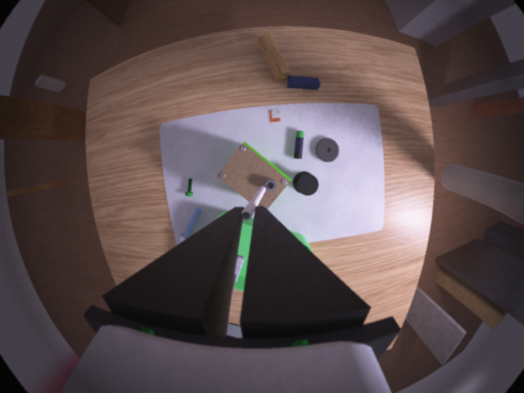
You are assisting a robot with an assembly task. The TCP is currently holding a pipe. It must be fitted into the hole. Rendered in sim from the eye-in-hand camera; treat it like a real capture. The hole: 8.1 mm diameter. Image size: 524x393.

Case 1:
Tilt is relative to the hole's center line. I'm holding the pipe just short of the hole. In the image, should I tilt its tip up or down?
Down
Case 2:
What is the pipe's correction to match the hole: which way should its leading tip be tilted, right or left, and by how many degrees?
Left, 6 degrees
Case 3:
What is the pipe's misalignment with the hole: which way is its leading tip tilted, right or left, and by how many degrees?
Right, 6 degrees
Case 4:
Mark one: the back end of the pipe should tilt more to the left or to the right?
right
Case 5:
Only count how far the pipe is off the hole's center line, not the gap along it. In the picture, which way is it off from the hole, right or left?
left
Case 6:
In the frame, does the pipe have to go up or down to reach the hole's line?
It has to go up in the frame.
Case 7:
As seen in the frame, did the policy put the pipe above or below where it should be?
Below
